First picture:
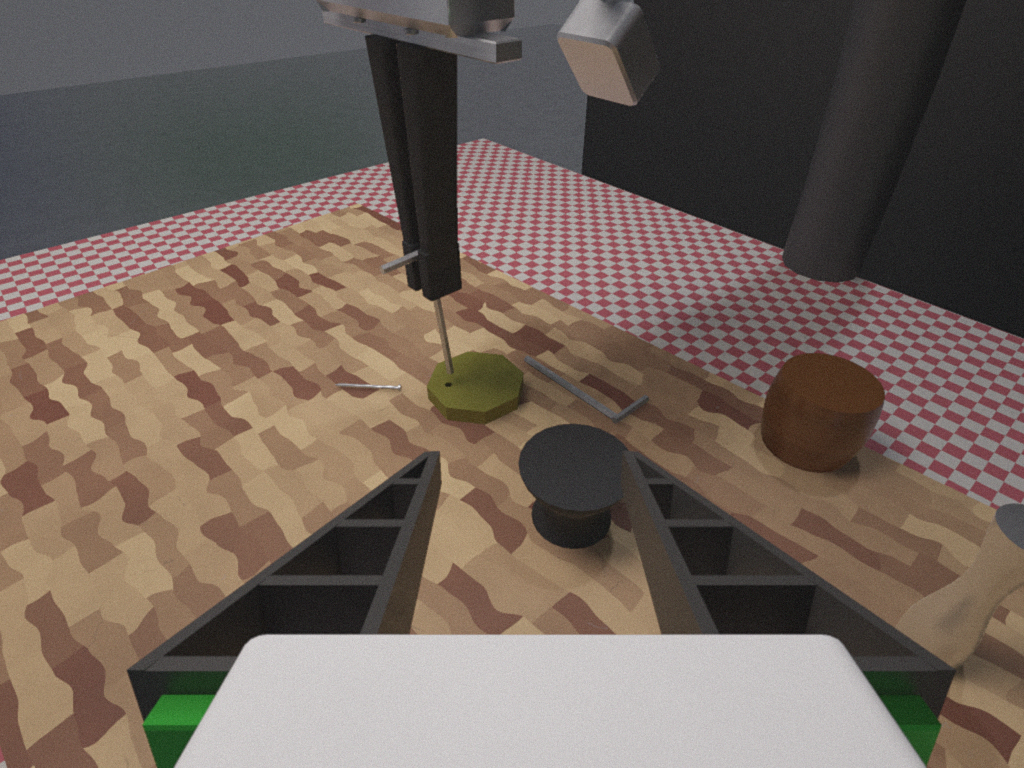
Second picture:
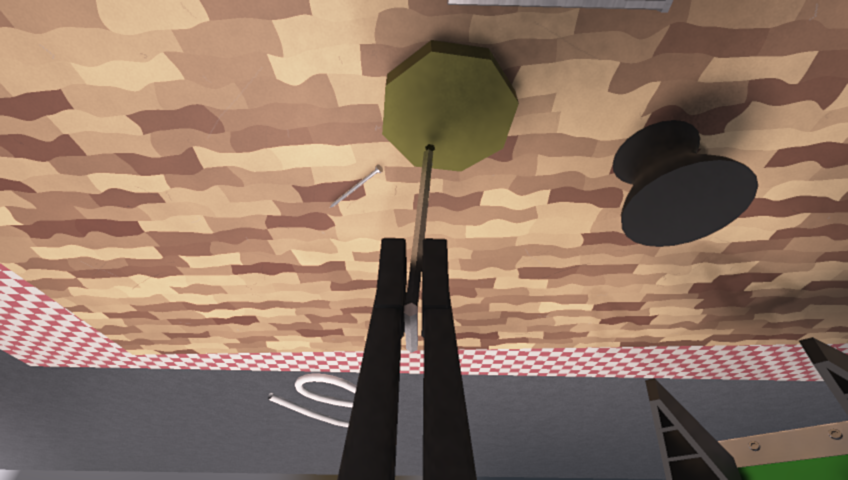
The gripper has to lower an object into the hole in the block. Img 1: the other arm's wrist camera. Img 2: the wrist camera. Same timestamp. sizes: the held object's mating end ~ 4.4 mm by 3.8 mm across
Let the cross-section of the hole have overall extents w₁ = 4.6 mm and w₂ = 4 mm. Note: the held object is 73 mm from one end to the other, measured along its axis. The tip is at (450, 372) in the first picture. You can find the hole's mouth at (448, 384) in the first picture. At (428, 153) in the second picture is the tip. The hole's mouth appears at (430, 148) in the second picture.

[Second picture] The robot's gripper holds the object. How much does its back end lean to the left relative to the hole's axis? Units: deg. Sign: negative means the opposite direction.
4
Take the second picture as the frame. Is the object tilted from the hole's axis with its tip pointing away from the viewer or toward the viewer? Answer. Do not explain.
toward
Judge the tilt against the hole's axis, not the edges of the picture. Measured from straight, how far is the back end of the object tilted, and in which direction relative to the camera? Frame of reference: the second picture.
3°, away from the camera
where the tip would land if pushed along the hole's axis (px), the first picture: (451, 382)
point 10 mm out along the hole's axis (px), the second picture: (430, 163)
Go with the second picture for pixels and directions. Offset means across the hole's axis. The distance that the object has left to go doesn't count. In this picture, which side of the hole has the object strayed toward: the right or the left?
It has strayed toward the left.
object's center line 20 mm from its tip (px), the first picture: (444, 341)
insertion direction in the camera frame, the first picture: [-0.01, 0.77, 0.64]
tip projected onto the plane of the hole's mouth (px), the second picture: (428, 143)
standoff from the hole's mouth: 6.8 mm
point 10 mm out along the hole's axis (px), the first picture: (447, 370)
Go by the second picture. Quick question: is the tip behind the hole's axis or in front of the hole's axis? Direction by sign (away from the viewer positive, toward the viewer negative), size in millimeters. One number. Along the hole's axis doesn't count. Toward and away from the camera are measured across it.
-2.6
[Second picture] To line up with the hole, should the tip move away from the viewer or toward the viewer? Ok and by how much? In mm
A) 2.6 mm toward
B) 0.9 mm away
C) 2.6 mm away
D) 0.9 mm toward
C
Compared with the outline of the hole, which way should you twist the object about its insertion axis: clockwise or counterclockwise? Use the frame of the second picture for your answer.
Twist it counterclockwise.
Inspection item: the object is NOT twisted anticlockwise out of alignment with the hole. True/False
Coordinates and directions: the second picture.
True
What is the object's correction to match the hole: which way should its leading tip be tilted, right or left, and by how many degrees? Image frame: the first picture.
Left, 4 degrees
